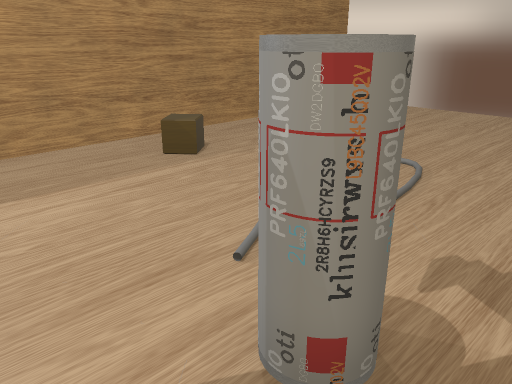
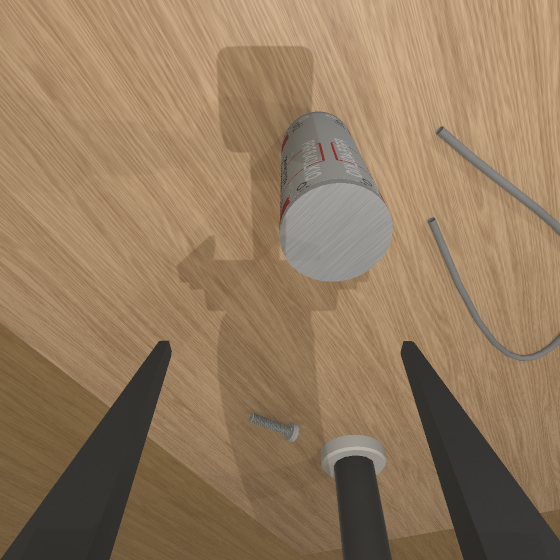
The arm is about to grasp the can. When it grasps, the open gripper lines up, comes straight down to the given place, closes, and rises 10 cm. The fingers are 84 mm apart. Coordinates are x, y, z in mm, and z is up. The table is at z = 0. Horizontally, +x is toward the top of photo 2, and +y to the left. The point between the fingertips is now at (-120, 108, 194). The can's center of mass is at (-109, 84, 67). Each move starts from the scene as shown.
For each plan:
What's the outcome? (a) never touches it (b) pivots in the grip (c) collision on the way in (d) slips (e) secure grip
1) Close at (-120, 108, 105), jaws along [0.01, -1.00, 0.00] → c
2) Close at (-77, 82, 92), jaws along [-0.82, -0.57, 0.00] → c
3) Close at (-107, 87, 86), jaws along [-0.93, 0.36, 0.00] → e
